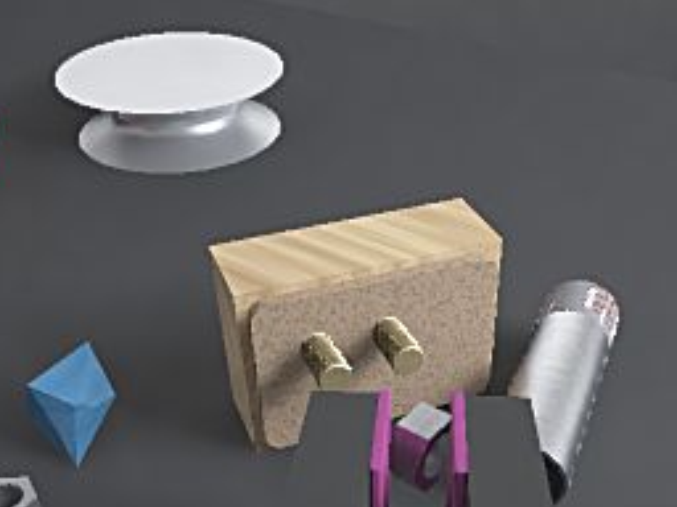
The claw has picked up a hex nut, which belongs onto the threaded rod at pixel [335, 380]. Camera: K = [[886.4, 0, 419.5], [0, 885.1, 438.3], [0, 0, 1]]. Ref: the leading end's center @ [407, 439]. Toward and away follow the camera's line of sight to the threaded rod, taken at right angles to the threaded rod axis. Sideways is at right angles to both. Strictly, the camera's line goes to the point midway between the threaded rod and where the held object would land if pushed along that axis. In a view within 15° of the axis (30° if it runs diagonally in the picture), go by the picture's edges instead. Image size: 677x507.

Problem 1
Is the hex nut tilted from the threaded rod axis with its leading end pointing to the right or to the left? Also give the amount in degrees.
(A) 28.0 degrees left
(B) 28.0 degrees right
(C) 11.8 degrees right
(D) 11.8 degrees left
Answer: A
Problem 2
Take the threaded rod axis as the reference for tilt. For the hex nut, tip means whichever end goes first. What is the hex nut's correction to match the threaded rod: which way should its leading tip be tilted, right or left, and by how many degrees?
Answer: Right, 28.0 degrees
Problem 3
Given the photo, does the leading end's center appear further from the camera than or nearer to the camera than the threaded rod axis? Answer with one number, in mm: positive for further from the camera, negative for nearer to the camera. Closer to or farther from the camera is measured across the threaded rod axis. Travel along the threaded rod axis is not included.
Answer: -13.8
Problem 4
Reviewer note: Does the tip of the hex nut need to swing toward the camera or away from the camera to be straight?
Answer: The tip needs to swing 14.4° away from the camera.
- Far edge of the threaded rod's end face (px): [342, 391]
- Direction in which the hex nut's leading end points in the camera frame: [-0.81, -0.42, 0.40]
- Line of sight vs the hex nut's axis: 65.6 degrees
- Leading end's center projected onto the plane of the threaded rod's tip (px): [334, 322]
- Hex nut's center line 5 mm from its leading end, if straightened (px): [418, 457]
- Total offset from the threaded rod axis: 15.1 mm
